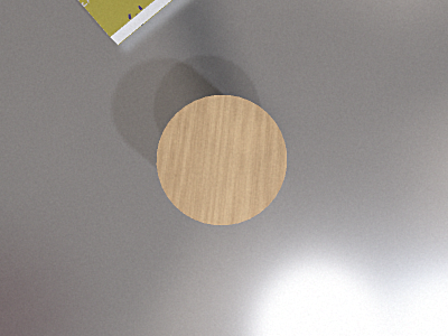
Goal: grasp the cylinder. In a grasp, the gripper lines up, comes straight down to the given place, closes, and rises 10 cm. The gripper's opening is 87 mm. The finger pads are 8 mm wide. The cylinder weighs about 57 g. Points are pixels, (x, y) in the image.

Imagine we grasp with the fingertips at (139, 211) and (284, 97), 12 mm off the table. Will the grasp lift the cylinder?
Yes.
